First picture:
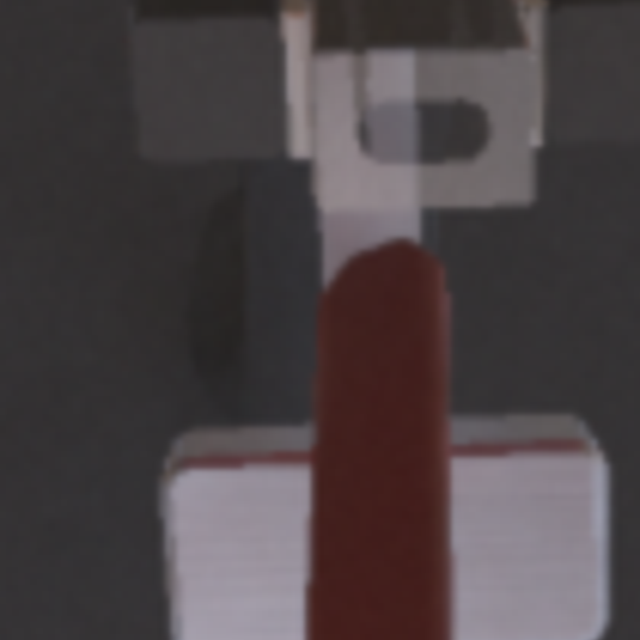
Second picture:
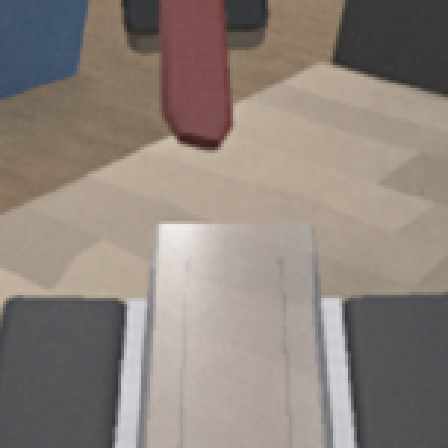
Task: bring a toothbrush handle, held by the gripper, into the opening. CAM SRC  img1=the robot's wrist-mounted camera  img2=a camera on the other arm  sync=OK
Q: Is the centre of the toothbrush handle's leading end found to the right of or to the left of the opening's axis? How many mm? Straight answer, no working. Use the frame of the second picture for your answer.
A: left, 3.7 mm

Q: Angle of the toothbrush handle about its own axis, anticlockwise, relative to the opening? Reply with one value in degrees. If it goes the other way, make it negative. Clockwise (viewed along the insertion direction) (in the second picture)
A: 20

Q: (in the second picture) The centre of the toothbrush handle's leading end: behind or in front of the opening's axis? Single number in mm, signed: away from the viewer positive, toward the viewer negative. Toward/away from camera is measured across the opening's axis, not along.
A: -0.6

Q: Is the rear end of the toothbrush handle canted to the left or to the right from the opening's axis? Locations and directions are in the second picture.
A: left

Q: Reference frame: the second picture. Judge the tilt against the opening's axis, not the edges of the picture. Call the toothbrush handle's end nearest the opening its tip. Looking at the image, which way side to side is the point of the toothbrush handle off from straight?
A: Right

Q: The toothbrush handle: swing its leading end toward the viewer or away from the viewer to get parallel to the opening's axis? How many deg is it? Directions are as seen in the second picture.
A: toward, 7°

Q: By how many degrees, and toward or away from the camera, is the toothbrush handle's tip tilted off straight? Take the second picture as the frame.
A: 7 degrees, away from the camera.

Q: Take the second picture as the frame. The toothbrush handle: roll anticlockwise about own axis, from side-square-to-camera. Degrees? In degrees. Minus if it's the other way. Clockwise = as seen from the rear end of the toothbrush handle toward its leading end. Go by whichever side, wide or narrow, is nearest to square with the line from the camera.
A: 22
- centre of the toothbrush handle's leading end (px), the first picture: (382, 259)
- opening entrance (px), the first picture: (423, 132)
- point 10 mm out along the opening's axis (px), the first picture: (431, 182)
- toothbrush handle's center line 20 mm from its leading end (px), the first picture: (380, 430)
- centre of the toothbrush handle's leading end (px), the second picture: (198, 142)
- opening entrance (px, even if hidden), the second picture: (234, 266)
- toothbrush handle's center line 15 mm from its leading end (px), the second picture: (194, 59)
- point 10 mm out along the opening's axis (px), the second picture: (233, 207)
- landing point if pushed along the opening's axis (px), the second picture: (195, 261)
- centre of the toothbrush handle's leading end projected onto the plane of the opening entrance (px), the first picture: (370, 144)
